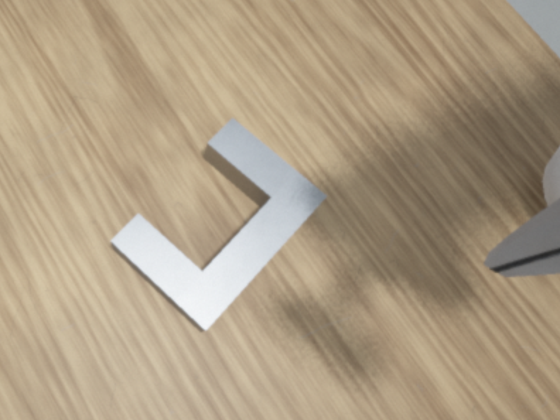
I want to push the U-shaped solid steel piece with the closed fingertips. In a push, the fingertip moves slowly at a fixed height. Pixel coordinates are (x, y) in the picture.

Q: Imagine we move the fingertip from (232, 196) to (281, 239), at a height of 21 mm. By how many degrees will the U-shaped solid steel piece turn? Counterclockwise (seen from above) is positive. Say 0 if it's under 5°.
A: -20
